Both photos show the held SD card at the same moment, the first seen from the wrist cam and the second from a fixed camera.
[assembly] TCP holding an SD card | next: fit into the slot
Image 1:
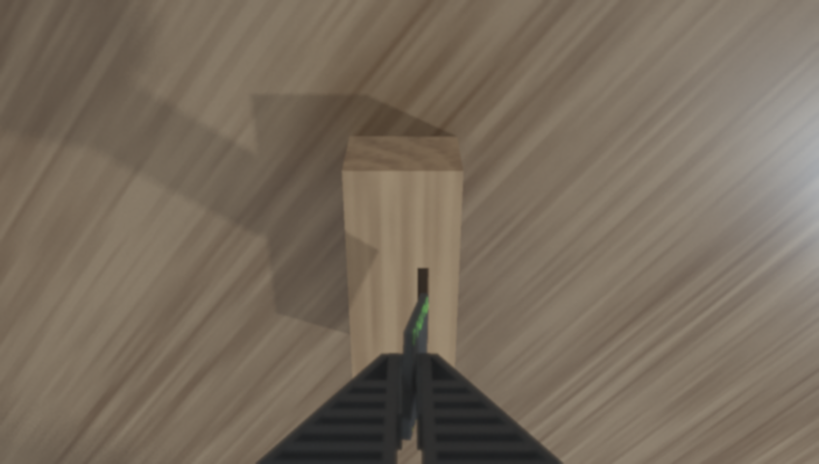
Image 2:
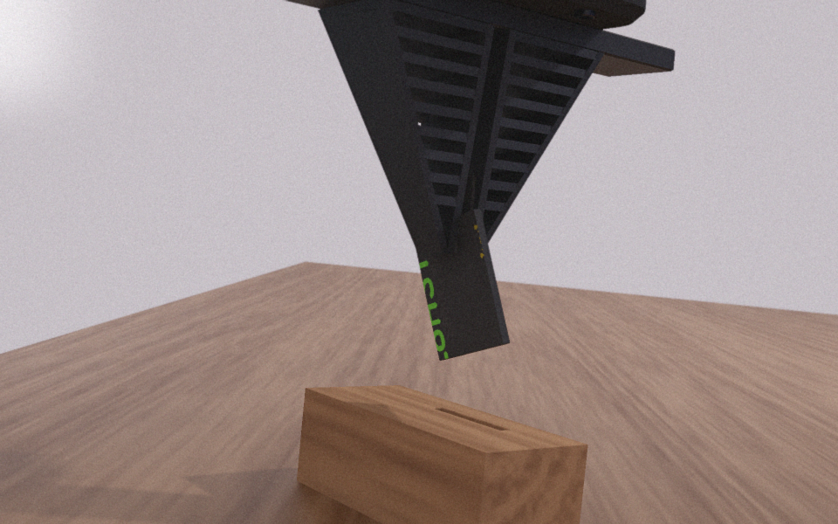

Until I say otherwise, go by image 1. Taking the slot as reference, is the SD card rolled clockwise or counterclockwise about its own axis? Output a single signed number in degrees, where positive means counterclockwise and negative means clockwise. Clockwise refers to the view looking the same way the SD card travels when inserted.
0
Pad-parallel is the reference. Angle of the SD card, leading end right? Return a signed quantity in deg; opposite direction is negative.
8
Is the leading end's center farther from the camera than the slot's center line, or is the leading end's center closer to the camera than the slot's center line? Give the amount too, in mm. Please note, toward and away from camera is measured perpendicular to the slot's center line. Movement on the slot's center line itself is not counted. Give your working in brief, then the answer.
Image 1: leading end at (423, 338), slot at (422, 306)
Image 2: leading end at (473, 352), slot at (469, 418)
Let g be the gap along the axis, d the offset away from image 1's camera, and s the offset to the right in image 1
s ≈ 0.0 mm
In image 1 it looks 8.2 mm out along the axis: 0.57 g + 0.82 d = 8.2
In image 2 it looks 15.5 mm out along the axis: 0.98 g - 0.13 d + 0.13 s = 15.5
Solving: g = 15.7 mm, d = -0.9 mm
So: Closer, 0.9 mm
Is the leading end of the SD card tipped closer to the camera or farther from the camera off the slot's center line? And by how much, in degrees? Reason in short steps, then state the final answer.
If it were straight, the SD card would be seen about 38° from end-on
It's seen about 20° from end-on
Its tail end leans 38 - 20 = 18° closer to the camera, so its leading end points farther from the camera
So: Farther, 18°
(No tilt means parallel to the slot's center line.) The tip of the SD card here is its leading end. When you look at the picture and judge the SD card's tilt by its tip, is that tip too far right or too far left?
The tip is too far right.
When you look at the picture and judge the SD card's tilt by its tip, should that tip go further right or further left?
The tip should go further left.
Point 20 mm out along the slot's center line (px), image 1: (423, 352)
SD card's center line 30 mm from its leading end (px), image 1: (408, 383)
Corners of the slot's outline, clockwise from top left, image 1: (417, 268), (428, 268), (427, 342), (416, 342)
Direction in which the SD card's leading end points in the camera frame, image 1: [0.13, -0.17, 0.98]
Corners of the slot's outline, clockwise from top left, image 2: (431, 407), (441, 407), (509, 429), (500, 430)
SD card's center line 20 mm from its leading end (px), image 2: (455, 270)
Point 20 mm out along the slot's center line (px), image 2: (478, 334)
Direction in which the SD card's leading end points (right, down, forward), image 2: [0.21, 0.97, -0.13]
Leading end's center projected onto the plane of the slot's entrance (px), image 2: (467, 417)
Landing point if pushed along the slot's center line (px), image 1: (422, 303)
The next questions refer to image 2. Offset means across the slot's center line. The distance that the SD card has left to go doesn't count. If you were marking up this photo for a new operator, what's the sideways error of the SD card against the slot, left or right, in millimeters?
Left, 0.6 mm
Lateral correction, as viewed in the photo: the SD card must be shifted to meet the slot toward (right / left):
Right
